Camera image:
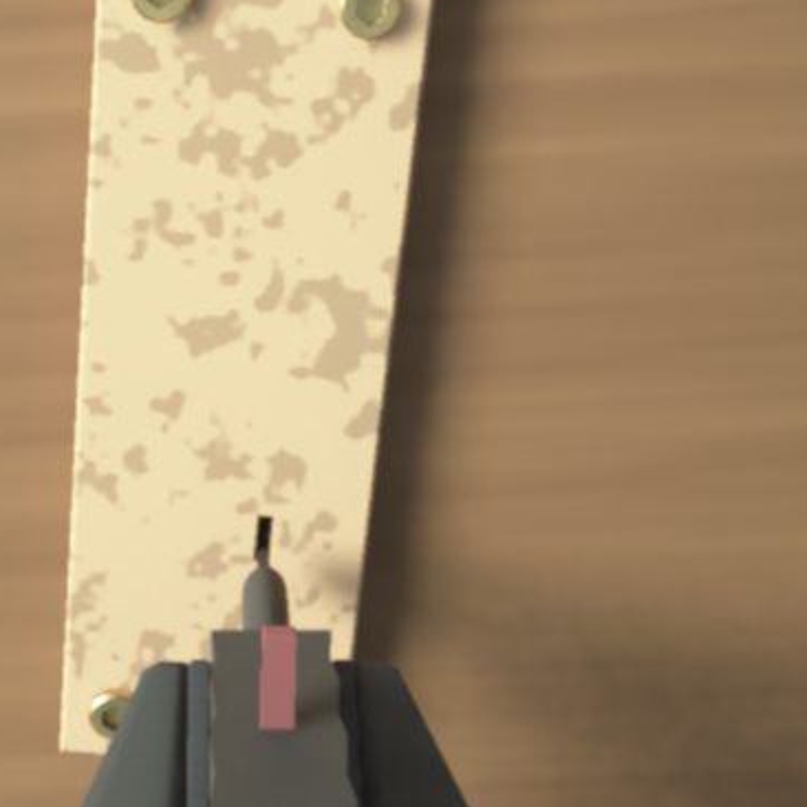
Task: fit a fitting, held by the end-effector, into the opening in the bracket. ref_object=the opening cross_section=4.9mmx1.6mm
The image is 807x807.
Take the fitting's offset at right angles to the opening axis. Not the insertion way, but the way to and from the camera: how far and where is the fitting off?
1 mm too far from the camera
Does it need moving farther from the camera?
No.
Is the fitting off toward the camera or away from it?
away
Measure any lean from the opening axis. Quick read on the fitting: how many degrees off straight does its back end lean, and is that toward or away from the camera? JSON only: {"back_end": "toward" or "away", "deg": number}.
{"back_end": "away", "deg": 2}
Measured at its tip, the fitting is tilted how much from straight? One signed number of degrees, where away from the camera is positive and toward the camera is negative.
-2°
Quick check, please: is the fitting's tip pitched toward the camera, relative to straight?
Yes
